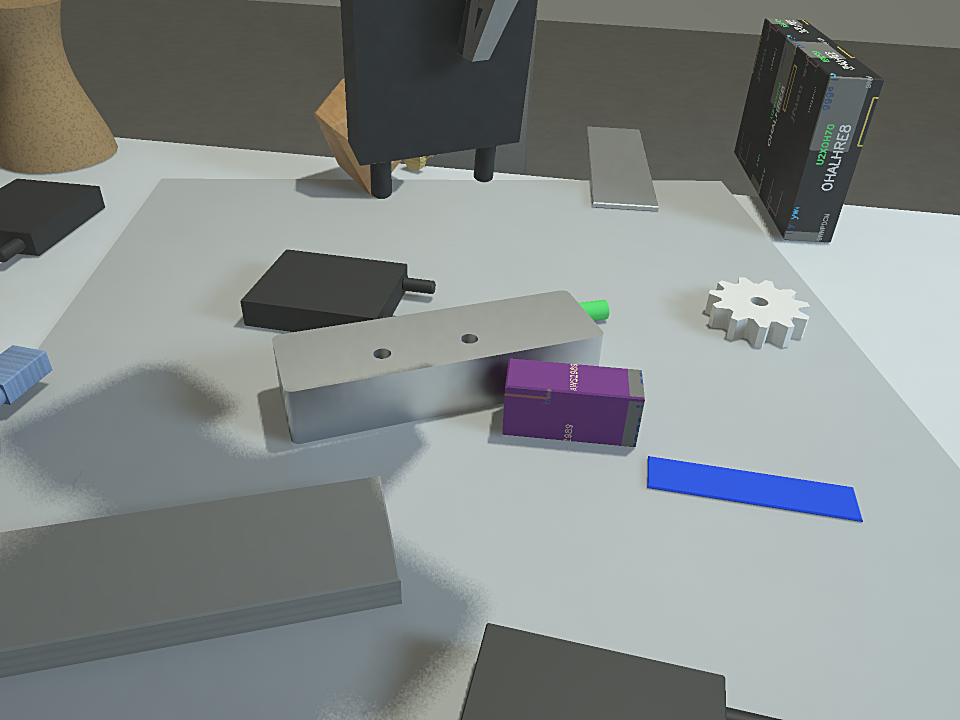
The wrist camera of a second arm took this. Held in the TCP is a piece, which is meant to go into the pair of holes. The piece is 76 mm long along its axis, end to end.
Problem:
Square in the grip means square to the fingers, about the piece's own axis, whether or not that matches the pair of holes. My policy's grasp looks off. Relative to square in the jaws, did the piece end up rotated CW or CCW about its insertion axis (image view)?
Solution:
CW
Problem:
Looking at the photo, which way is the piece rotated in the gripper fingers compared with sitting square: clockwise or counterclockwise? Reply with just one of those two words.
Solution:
clockwise
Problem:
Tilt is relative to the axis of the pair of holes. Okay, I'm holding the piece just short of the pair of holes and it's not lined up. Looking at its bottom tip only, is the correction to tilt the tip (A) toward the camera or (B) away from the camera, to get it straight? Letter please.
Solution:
A
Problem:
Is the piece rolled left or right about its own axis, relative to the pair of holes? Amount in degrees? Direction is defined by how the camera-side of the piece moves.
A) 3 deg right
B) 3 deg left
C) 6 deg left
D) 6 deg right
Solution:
A
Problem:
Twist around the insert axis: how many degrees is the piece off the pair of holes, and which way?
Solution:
3°, counterclockwise
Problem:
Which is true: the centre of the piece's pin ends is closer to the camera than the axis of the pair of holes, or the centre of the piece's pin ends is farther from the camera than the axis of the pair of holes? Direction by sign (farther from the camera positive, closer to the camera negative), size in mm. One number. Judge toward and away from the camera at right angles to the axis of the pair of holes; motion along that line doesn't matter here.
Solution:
-8
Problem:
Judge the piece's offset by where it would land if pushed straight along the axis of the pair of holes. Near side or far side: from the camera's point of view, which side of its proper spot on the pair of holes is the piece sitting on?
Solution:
Near side
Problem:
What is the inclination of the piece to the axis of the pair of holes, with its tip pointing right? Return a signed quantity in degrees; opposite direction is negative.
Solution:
-2
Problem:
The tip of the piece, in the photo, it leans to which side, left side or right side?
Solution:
left
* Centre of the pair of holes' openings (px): (426, 346)
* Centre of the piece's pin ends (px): (433, 185)
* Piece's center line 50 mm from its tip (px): (439, 26)
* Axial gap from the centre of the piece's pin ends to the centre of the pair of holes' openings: 67 mm
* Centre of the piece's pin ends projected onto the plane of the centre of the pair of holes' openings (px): (434, 359)
